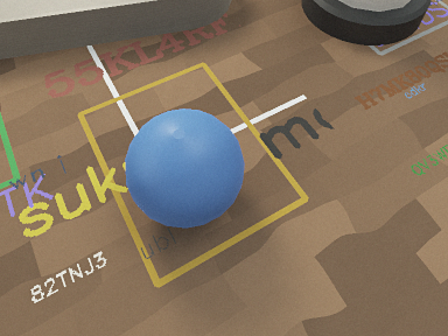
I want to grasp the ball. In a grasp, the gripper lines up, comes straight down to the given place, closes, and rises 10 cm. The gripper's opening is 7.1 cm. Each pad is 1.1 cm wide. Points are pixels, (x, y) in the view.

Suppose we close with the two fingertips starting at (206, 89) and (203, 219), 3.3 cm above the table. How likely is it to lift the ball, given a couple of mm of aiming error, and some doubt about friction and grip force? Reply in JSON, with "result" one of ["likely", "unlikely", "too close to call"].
{"result": "likely"}
